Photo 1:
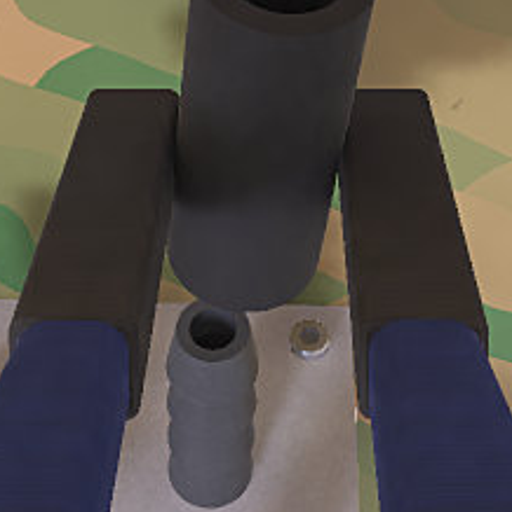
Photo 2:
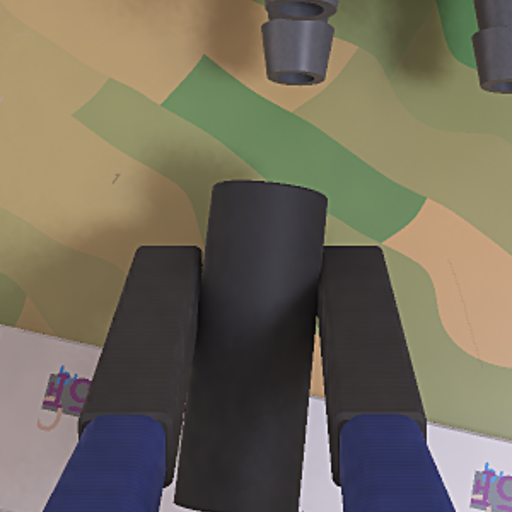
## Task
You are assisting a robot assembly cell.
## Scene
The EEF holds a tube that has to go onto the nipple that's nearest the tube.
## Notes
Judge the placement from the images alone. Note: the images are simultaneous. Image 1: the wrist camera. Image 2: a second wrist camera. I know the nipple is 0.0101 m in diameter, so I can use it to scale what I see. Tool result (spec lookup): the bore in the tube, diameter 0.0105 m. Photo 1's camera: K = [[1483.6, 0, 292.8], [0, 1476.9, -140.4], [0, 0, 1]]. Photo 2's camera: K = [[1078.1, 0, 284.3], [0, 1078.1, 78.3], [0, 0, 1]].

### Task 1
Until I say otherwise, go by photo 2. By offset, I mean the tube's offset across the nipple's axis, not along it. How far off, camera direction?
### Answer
0.6 mm too close to the camera.

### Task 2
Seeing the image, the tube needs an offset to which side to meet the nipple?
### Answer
The right

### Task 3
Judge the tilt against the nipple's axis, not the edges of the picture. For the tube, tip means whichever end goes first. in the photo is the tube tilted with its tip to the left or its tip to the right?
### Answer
right
